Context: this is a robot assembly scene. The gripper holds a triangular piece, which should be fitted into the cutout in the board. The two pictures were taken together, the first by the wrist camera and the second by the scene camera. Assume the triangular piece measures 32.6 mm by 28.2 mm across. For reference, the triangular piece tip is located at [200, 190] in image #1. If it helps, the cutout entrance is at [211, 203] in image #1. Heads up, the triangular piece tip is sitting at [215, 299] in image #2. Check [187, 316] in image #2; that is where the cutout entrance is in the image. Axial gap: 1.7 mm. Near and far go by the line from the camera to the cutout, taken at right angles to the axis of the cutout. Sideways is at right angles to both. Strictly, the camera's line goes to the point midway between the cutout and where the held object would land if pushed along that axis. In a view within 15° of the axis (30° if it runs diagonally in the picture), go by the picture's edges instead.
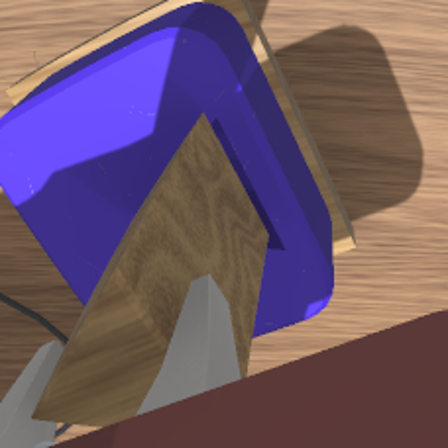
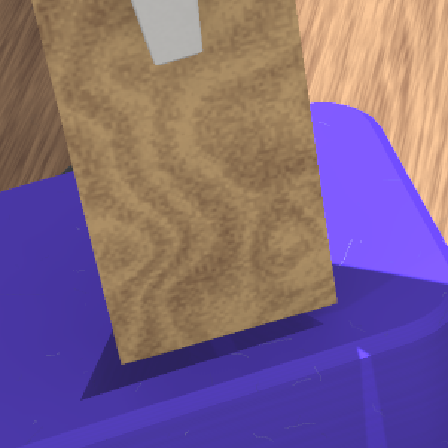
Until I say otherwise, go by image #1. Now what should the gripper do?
Move the triangular piece 3.2 mm right and 3.4 mm to the far side. Then slide it straight in.
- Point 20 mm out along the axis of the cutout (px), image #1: [198, 247]
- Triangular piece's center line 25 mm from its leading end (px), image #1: [179, 240]
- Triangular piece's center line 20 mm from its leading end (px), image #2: [194, 194]
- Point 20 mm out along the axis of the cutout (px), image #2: [159, 214]
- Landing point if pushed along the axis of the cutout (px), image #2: [217, 307]
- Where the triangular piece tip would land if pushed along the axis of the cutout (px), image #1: [201, 186]
